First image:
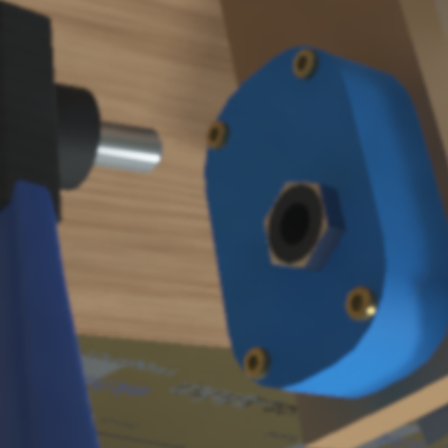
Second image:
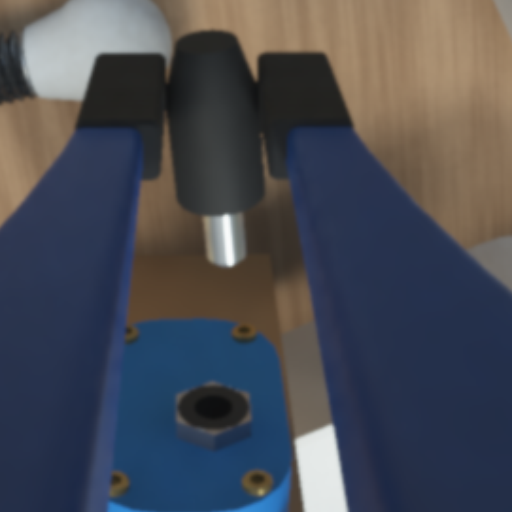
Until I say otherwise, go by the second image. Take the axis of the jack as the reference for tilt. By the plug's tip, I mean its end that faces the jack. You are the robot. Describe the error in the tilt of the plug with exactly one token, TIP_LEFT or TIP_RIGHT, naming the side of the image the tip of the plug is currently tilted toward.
TIP_RIGHT
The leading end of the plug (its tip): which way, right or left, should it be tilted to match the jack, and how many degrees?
Left, 5°
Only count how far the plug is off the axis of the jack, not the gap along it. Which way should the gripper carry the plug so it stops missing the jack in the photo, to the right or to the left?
It should carry it to the left.
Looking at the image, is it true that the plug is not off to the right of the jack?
No
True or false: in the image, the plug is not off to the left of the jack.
True
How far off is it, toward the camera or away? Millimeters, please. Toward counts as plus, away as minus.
-4.2 mm
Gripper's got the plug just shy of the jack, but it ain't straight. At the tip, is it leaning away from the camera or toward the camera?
Away
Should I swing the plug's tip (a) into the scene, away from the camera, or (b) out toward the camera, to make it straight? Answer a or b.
b
